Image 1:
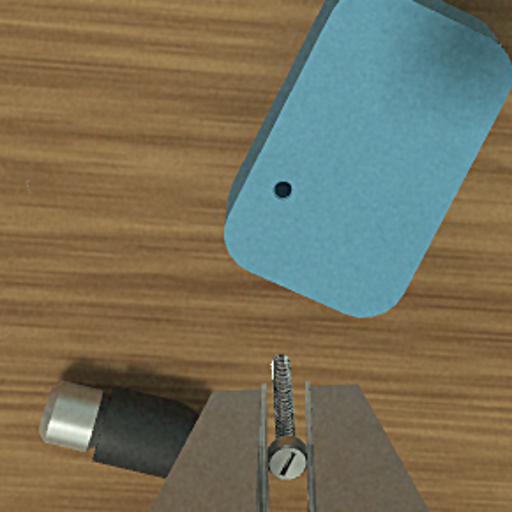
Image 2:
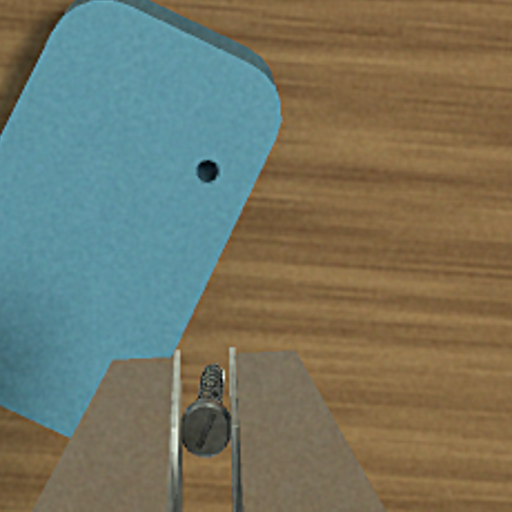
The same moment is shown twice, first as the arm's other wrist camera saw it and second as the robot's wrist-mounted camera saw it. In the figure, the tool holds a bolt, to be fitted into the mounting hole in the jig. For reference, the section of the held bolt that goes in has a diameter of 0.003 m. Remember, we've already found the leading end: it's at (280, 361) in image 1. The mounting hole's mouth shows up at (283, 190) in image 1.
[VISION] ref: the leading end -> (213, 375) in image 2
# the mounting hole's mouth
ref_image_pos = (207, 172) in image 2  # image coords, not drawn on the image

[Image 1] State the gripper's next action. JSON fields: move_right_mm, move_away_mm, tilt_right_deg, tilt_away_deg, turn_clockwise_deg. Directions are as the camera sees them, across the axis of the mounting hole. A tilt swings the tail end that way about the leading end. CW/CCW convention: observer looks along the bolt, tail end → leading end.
{"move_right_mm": 0.4, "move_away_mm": 5.3, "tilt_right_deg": -3, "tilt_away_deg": -6, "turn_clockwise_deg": 0}

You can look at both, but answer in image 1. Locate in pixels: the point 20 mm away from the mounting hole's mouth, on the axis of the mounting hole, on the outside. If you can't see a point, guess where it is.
(283, 226)

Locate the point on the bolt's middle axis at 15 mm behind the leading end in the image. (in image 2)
(208, 410)

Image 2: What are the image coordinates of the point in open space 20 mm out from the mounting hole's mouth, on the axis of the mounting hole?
(207, 201)

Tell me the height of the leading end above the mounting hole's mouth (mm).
83.5

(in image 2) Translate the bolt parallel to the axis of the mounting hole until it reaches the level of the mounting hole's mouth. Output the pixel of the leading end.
(209, 202)

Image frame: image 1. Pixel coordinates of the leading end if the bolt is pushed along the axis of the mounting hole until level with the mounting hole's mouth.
(281, 167)

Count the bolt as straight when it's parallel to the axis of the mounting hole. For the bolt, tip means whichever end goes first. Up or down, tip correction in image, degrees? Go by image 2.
Up 6°

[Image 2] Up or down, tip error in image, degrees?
Down 6°
